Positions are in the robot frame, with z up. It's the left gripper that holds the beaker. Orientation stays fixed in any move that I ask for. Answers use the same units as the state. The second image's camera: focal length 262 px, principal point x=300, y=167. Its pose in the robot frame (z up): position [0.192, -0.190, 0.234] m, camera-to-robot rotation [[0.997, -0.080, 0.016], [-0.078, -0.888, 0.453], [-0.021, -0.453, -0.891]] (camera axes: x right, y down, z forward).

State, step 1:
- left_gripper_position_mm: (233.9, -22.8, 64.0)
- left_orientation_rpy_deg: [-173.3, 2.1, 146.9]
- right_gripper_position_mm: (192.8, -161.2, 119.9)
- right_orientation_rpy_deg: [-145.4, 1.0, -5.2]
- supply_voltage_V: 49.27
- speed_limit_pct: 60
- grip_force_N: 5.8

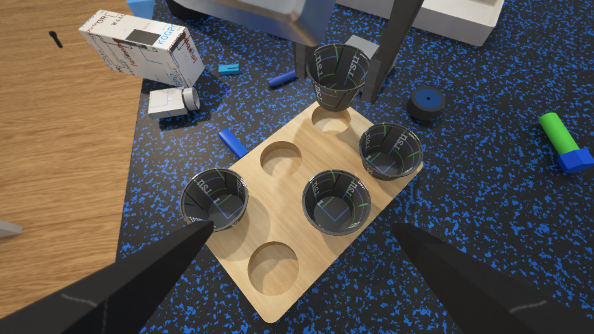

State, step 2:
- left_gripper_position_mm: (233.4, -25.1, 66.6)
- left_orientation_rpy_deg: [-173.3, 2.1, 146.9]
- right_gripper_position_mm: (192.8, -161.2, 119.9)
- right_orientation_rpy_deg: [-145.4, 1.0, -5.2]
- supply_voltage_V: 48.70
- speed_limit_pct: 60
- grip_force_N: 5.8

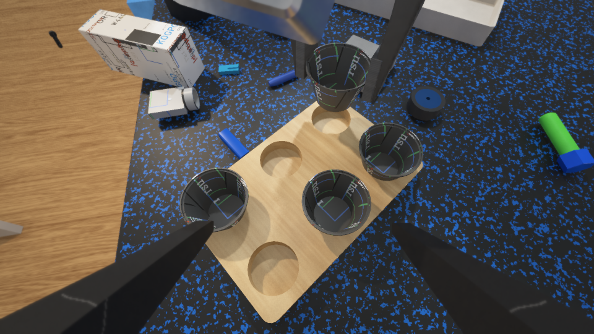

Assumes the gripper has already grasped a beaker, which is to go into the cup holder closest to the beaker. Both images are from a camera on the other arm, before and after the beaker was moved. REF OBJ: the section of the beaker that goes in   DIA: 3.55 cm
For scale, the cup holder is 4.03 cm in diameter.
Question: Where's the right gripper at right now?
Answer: (192.8, -161.2, 119.9)

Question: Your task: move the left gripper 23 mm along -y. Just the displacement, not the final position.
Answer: (0.0, -23.0, 0.0)

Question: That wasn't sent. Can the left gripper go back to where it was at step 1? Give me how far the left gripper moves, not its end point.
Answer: (0.5, 2.3, -2.6)
